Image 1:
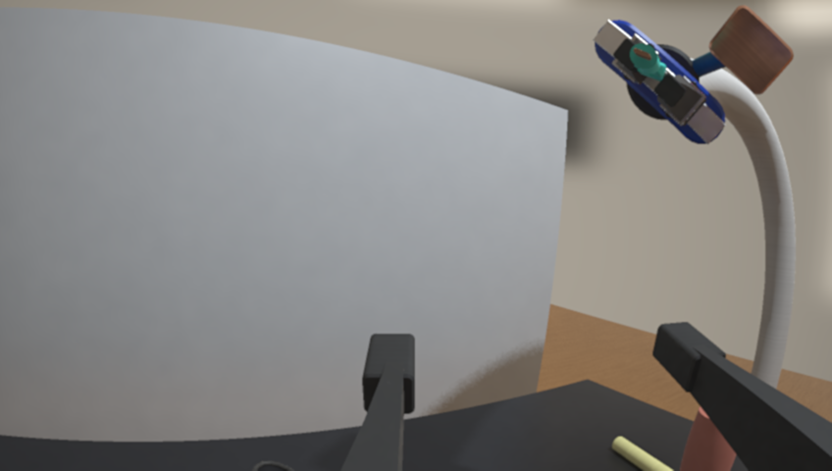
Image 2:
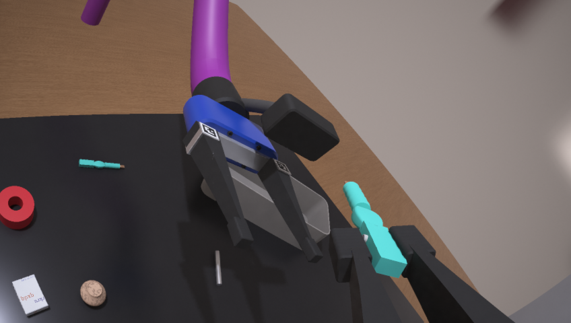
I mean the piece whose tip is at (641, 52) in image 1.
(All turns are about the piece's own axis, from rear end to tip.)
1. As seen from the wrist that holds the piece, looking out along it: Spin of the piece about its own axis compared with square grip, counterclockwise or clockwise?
clockwise

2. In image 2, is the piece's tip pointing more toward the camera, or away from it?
away
